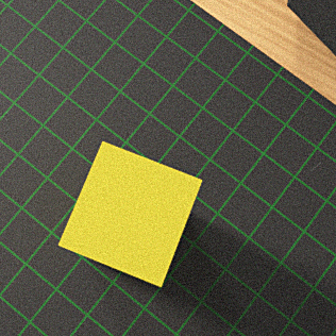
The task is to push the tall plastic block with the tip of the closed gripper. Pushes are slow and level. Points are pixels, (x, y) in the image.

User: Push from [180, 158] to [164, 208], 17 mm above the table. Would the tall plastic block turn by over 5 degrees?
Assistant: Yes
